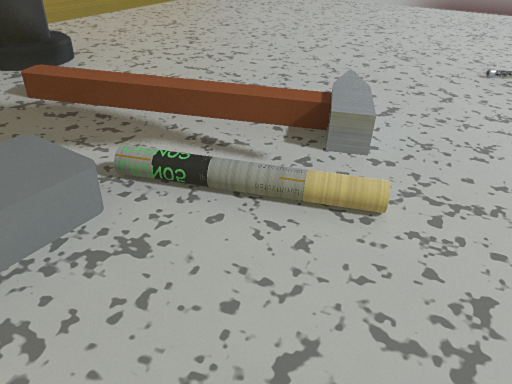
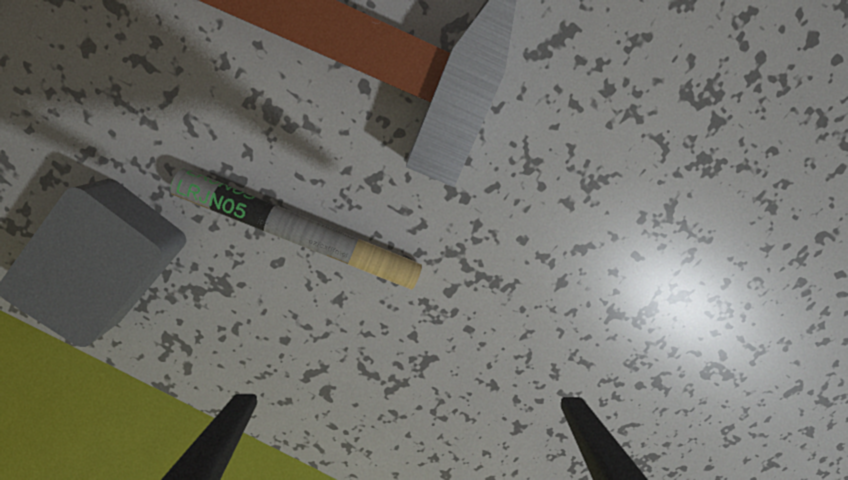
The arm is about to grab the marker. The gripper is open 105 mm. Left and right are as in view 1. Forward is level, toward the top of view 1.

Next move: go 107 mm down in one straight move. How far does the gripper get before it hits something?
All the way
